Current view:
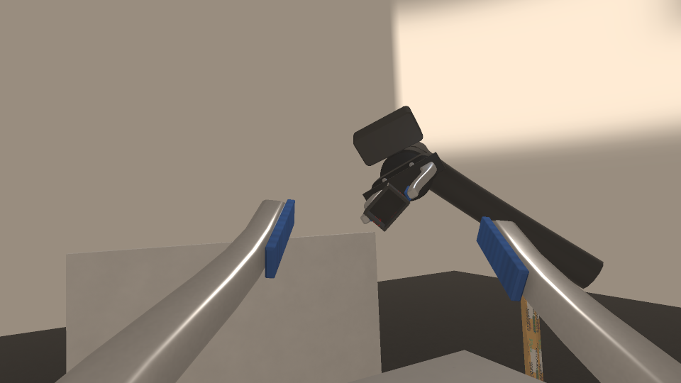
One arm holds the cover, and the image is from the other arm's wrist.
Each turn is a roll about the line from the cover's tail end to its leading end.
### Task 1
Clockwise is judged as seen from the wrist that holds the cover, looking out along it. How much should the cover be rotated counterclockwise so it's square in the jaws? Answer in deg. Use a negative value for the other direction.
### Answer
+19
